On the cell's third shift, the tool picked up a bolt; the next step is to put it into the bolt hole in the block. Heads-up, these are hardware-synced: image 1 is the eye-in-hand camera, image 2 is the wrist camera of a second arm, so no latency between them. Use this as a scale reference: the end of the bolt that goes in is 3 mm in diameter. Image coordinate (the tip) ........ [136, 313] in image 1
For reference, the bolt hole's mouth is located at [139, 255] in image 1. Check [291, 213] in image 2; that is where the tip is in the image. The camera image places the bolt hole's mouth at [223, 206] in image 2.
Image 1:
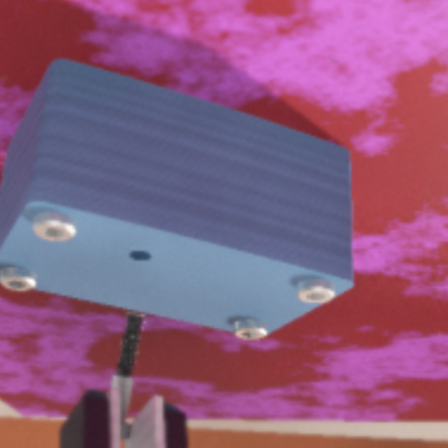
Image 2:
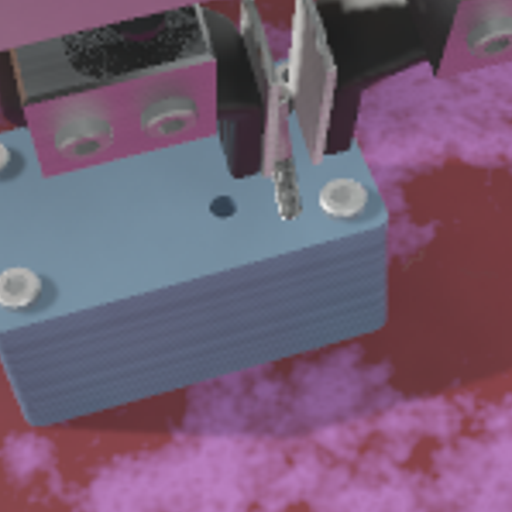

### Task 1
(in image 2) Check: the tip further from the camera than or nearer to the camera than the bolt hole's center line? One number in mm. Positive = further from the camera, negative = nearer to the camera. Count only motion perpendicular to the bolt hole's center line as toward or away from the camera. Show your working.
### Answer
Image 2: tip at [291, 213], bolt hole at [223, 206]
Image 1: tip at [136, 313], bolt hole at [139, 255]
Let g be the gap along the axis, d the offset away from image 2's camera, and s the offset to the right in image 2
s ≈ 8.9 mm
In image 2 it looks -1.9 mm out along the axis: 0.61 g + 0.79 d - 0.03 s = -1.9
In image 1 it looks 8.2 mm out along the axis: 0.91 g + 0.36 d - 0.22 s = 8.2
Solving: g = 17.2 mm, d = -15.4 mm
Final answer: -15.4
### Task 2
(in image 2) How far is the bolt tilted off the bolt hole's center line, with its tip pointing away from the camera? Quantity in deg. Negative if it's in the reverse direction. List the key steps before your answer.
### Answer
If it were straight, the bolt would be seen about 37° from end-on
It's seen about 55° from end-on
Its tail end leans 55 - 37 = 18° further from the camera, so its tip points nearer to the camera
Final answer: -18
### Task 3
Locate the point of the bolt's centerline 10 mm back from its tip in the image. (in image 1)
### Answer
[122, 383]
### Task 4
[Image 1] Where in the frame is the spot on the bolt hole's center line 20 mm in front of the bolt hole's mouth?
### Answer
[129, 369]
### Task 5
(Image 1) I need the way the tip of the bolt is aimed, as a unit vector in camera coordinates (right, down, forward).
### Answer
[0.19, -0.98, -0.01]
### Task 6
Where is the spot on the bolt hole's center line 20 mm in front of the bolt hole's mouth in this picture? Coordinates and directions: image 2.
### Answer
[211, 115]
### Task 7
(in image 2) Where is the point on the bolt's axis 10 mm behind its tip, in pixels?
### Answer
[280, 147]
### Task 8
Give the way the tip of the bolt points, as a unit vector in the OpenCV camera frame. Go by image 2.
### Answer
[0.08, 0.84, 0.53]
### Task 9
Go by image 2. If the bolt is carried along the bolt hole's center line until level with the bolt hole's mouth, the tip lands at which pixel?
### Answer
[296, 287]
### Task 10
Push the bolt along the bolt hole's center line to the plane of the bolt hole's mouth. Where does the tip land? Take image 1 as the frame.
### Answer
[145, 206]
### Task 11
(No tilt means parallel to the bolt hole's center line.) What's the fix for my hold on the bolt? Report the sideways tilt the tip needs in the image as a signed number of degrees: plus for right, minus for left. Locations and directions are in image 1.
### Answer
-6°
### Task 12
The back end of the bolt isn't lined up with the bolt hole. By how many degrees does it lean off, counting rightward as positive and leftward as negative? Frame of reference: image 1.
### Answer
-6°
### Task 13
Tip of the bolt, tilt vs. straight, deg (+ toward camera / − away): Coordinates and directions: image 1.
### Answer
17°
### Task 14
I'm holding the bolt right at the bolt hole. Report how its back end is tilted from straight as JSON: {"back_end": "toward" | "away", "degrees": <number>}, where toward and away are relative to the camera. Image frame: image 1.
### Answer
{"back_end": "away", "degrees": 17}
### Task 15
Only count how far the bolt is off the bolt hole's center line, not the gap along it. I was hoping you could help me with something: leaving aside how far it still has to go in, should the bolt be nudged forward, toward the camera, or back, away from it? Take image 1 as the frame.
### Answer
back
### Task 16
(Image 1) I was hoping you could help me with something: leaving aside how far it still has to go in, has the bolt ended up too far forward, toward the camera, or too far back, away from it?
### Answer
forward
